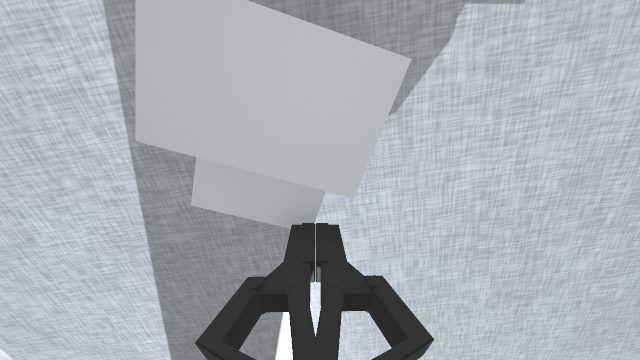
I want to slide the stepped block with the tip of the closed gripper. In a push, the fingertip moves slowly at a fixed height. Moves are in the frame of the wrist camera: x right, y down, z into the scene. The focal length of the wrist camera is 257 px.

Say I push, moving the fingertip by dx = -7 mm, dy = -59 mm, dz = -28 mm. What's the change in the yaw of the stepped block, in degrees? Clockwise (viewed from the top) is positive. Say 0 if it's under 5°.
-26
